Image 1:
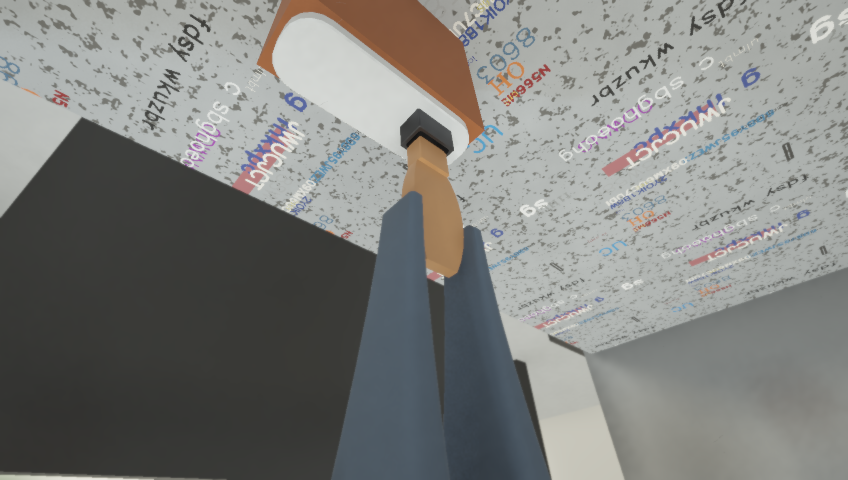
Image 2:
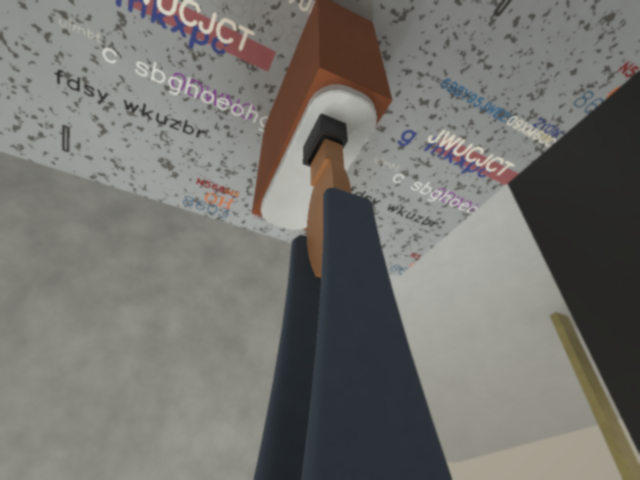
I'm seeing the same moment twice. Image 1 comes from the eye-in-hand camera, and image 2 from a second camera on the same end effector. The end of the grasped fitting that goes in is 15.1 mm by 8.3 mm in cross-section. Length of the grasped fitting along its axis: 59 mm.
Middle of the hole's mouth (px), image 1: [427, 148]
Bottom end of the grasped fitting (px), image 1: [426, 149]
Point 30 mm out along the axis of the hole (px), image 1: [433, 200]
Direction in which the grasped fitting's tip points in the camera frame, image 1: [-0.06, -0.79, 0.61]
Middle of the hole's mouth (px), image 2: [324, 152]
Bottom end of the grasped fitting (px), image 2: [326, 153]
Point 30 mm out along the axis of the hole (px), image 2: [326, 202]
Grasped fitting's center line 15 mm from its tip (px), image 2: [326, 177]
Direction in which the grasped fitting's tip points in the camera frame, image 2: [-0.01, -0.76, 0.65]
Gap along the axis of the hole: 0.2 mm
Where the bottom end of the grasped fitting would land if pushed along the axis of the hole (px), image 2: [326, 153]
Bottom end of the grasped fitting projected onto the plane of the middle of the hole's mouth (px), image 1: [426, 149]

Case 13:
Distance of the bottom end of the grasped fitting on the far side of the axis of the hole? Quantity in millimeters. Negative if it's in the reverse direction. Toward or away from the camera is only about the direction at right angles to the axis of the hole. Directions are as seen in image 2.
0.4

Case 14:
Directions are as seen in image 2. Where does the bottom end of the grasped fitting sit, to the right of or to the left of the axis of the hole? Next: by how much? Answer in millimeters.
Right, 0.6 mm

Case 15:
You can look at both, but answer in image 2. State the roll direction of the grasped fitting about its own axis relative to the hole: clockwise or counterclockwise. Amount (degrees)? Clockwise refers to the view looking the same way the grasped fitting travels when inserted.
0°

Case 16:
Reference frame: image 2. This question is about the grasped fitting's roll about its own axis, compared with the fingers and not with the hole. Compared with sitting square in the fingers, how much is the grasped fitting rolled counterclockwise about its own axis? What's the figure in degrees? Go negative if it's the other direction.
0

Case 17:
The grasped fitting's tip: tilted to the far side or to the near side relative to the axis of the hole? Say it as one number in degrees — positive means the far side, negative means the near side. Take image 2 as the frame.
0
